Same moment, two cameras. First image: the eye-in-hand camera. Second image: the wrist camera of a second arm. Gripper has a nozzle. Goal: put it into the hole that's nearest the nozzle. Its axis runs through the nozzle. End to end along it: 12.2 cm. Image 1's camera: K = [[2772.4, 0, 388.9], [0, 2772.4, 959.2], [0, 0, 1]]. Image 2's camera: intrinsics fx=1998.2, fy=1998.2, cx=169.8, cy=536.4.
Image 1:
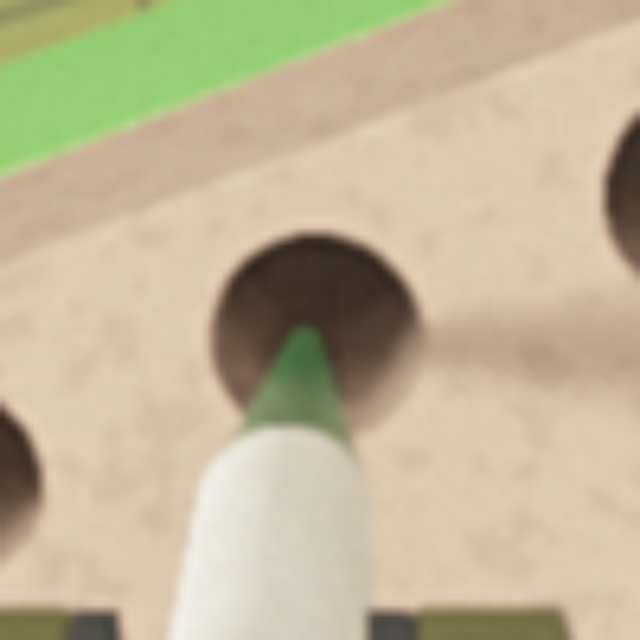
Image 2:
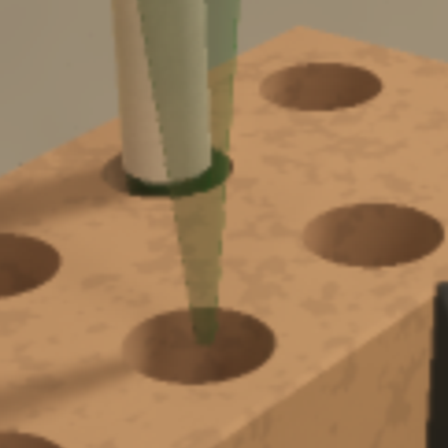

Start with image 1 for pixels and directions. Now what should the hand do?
It's lined up and straight, so slide it straight in.
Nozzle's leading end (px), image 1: [305, 341]
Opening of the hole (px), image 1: [316, 340]
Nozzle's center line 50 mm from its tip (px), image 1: [284, 540]
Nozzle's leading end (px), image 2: [205, 341]
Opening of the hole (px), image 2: [198, 344]
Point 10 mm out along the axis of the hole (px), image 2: [194, 265]
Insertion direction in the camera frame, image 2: [0.05, 0.82, 0.57]
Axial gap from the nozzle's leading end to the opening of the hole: 0.02 cm
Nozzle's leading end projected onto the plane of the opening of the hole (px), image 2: [205, 342]
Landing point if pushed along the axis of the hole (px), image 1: [305, 341]
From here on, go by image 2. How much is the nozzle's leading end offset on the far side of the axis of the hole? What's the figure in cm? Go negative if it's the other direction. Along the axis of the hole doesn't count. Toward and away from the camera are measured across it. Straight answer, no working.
+0.05
